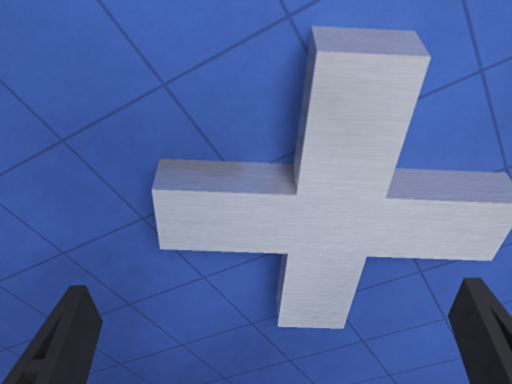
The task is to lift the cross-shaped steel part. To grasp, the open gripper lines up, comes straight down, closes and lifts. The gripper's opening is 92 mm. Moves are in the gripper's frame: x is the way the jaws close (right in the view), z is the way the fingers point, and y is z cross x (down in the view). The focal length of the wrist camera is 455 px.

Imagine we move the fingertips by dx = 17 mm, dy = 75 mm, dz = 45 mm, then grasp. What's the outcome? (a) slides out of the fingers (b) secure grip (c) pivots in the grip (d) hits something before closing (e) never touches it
c

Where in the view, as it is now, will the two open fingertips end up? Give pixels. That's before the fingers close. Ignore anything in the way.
(207, 315) and (418, 311)

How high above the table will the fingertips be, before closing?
6 mm

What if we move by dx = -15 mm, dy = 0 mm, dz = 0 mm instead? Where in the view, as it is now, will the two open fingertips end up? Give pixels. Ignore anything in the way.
(36, 305) and (394, 298)

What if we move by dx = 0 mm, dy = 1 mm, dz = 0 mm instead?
(95, 305) and (454, 298)
